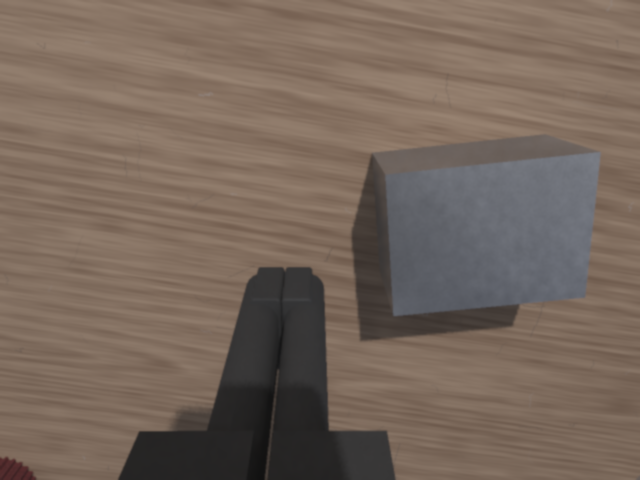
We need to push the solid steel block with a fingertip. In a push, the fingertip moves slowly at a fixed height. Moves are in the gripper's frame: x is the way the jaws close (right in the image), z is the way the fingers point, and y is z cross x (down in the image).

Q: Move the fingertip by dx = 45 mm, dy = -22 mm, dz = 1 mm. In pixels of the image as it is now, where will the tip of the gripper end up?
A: [422, 241]

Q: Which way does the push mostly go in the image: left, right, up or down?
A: right

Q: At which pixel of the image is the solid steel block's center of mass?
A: [472, 221]

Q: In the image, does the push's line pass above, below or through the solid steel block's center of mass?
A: Through it

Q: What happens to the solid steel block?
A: It slides along with almost no turn.

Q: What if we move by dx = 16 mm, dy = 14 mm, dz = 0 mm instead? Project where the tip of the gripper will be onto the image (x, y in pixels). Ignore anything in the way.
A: [332, 334]

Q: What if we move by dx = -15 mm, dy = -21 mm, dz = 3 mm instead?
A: [238, 240]

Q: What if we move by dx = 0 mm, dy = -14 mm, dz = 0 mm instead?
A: [284, 263]

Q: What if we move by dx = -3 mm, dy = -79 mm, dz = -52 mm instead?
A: [239, 64]
